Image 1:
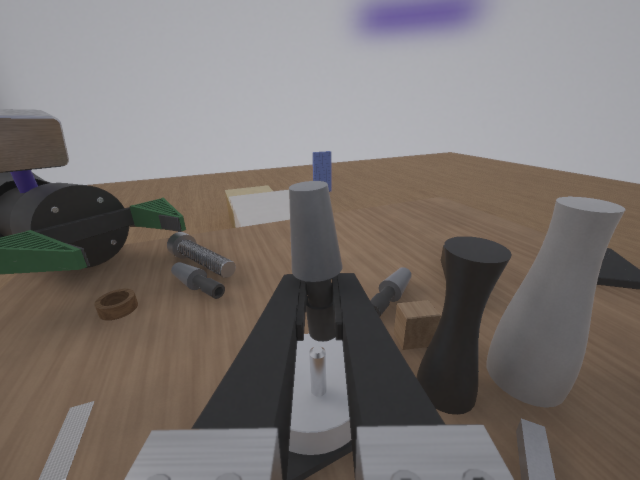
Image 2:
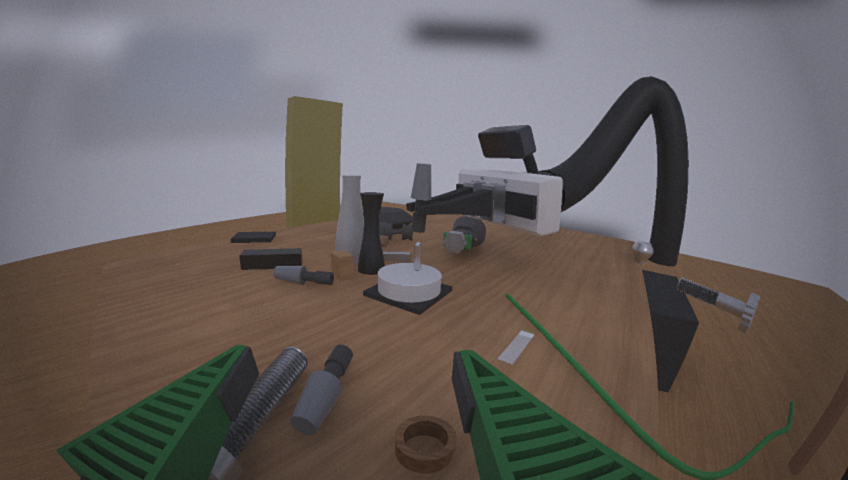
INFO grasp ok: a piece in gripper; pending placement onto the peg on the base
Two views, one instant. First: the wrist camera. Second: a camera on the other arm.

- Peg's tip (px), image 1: [317, 349]
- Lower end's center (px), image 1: [323, 331]
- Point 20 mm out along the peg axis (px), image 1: [316, 310]
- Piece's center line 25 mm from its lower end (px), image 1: [318, 278]
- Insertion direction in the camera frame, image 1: [0.02, 0.91, 0.42]
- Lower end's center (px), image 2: [418, 230]
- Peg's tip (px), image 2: [418, 243]
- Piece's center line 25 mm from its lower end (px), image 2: [420, 203]
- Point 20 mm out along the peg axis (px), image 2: [419, 220]
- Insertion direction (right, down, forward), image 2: [-0.04, 0.97, 0.23]
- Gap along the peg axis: 10.5 mm
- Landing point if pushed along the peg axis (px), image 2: [417, 242]
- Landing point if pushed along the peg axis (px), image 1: [324, 350]

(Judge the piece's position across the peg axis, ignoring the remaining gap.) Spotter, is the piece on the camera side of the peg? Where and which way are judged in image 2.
No

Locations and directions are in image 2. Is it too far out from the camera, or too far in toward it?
Too far out from the camera, 2.8 mm.

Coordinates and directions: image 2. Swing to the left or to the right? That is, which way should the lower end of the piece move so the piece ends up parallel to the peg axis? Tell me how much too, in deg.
Right, 2°

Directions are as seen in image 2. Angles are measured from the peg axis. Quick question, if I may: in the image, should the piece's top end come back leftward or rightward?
It should come back 2° leftward.

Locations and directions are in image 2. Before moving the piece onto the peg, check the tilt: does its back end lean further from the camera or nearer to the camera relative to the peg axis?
Nearer

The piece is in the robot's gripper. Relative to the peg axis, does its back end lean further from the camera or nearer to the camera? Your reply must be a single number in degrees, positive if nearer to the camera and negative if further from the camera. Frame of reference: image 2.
3
